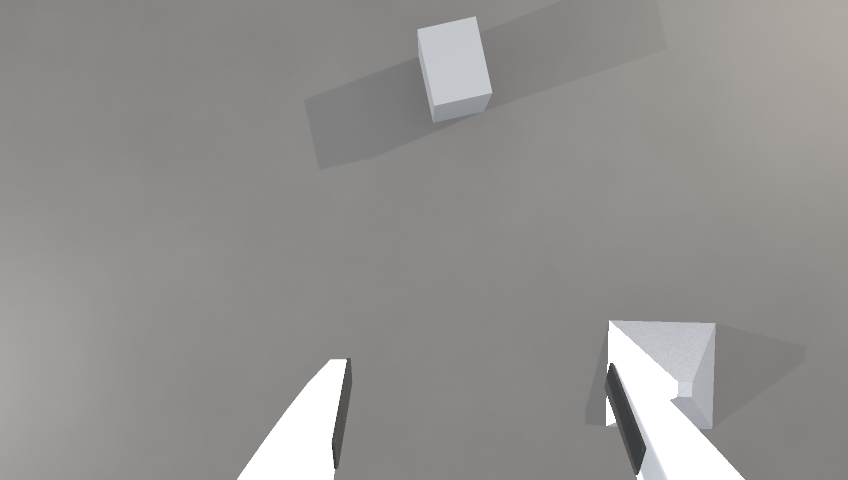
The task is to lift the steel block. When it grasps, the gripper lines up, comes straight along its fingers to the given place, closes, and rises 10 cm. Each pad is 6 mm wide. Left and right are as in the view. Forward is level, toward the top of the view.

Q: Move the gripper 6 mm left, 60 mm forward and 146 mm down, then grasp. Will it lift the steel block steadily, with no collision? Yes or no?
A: No
